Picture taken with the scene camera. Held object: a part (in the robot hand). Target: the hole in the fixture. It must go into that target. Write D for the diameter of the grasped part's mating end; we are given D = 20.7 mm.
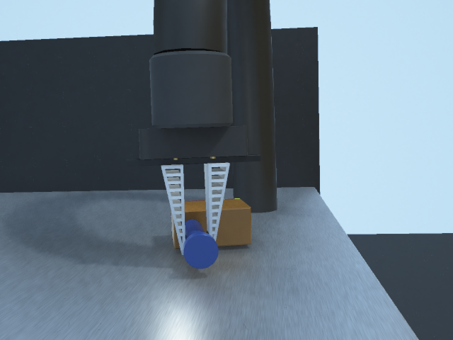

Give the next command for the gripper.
It's lined up and straight, so guide it straight in.
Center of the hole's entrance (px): (192, 229)
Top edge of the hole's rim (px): (191, 219)
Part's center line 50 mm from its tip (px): (196, 239)
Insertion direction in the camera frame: [-0.14, -0.08, 0.99]
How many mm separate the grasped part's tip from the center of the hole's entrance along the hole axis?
Hard to tell from nearly end-on: roughly 0 to 38 mm. A side view would help.
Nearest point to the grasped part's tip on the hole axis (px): (192, 229)
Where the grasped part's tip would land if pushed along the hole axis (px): (192, 229)
